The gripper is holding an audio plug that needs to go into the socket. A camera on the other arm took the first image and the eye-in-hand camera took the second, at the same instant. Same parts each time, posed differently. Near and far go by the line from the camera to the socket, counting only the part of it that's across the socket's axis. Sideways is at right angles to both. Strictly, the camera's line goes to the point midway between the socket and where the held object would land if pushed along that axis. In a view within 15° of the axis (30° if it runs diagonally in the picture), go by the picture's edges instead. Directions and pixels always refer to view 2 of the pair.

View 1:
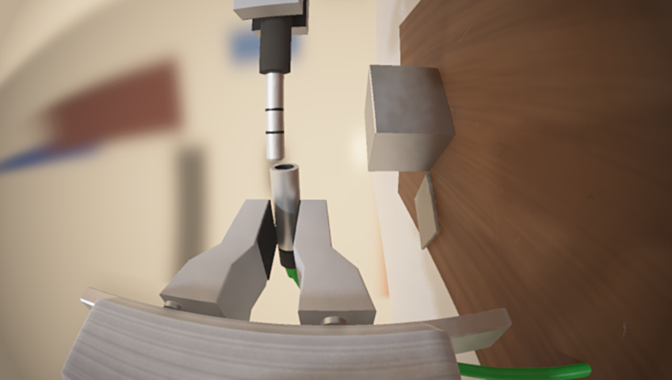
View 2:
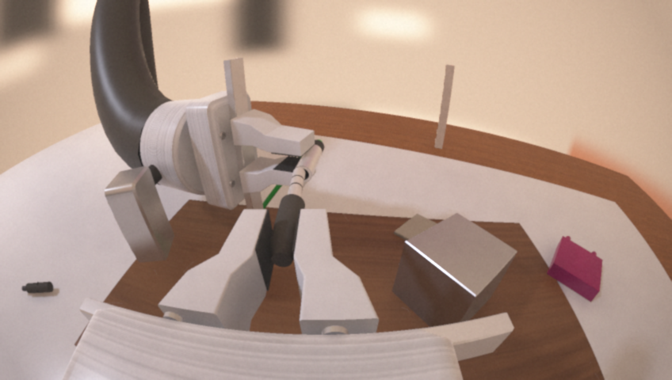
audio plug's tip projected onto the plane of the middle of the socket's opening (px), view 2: [300, 169]
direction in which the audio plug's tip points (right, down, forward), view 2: [-0.01, -0.52, 0.85]

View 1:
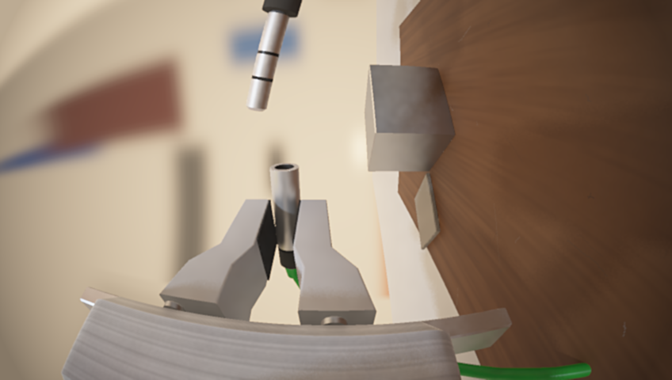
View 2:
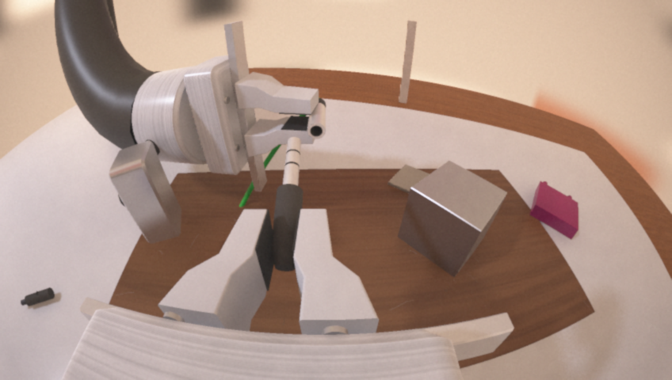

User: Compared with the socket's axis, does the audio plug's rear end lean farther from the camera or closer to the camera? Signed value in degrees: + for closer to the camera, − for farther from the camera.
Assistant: -14
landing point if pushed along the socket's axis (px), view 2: [298, 121]
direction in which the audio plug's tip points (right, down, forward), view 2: [-0.03, -0.81, 0.58]
